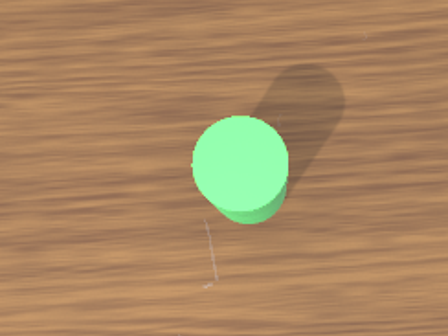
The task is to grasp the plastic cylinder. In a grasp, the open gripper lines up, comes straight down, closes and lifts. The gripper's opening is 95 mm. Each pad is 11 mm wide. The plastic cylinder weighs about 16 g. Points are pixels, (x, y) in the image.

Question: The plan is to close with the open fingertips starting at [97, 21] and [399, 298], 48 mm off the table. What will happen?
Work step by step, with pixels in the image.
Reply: Way in: clear.
Between the pads: nothing. They close 4 mm short of it.
Answer: The fingers miss it, and close on air.
